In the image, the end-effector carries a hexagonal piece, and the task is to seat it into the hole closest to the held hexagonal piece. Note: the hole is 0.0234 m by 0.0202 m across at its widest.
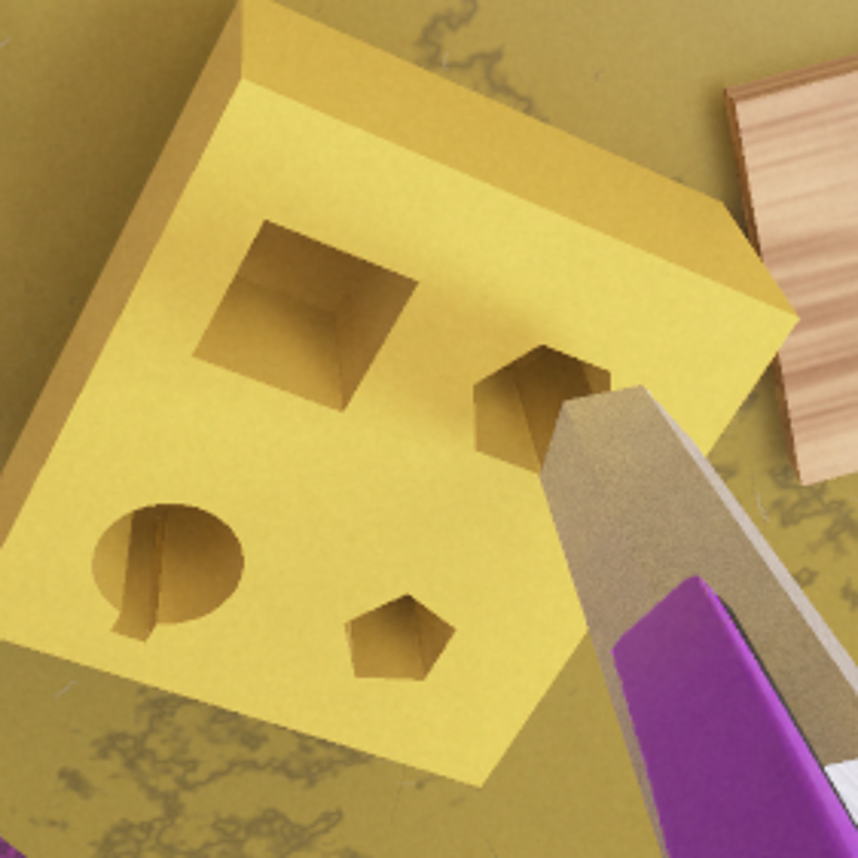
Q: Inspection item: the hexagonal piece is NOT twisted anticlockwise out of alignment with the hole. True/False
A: True
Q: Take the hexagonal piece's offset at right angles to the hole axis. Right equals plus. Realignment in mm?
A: -8 mm
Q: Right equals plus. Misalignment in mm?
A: 8 mm
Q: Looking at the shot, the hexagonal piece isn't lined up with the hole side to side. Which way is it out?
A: Right
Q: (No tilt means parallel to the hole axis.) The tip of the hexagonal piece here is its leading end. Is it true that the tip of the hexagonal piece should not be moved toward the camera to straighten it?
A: No
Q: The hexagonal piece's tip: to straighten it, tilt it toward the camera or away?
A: Toward, by 21°.
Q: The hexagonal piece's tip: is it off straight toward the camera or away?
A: Away, by 21°.
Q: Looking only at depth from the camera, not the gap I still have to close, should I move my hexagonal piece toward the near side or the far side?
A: Toward the far side.
